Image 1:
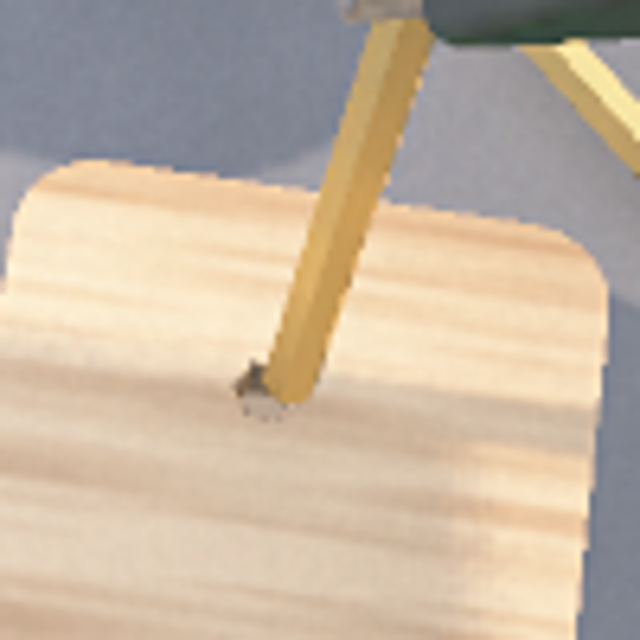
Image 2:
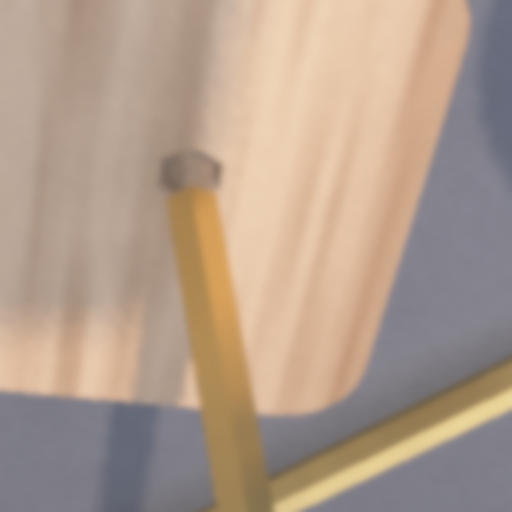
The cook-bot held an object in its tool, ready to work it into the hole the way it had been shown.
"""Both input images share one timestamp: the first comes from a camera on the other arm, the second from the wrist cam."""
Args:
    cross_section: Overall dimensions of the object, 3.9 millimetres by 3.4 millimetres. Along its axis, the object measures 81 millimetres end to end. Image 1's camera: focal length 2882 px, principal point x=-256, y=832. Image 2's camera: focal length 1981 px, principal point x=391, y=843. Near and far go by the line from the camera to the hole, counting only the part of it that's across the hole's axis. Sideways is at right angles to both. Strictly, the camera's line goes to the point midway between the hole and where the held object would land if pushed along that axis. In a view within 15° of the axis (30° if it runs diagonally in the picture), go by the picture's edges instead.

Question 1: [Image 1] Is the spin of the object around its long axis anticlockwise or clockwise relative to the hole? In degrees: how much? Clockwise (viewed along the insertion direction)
13° anticlockwise
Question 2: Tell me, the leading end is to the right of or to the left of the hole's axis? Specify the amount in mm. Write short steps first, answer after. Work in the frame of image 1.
Leading end at x=289, y=382, hole at x=268, y=390
Gap along the axis ≈ 1.2 mm
Pushed straight in, it lands at x=286, y=390
Its miss has a component of 17.1 px to the right
Scale that way ≈ 14.68 px/mm
Offset = 17.1 / 14.68 = 1.2 mm
Answer: 1.2 mm right
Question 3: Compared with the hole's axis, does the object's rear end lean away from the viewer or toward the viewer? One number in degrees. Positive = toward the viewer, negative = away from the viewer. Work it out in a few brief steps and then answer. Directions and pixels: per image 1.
If it were straight, the object would be seen about 27° from end-on
It's seen about 32° from end-on
Its rear end leans 32 - 27 = 5° away from the viewer, so its leading end points toward the viewer
Answer: -5
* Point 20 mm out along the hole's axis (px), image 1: x=317, y=248
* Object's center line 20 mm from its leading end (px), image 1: x=343, y=215
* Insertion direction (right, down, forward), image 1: [0.02, 0.29, 0.96]
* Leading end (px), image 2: x=192, y=204
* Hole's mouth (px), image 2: x=191, y=177
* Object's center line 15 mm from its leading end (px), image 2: x=221, y=373
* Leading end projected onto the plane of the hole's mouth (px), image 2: x=191, y=191
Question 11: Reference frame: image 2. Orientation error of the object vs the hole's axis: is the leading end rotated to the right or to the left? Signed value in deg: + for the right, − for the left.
-5
